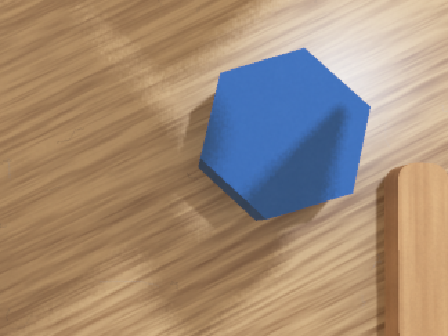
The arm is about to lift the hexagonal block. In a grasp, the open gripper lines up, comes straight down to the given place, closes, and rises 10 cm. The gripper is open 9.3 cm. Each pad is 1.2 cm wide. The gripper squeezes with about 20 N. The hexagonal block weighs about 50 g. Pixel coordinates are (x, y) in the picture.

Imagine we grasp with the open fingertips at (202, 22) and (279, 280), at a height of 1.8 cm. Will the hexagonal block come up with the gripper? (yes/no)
yes
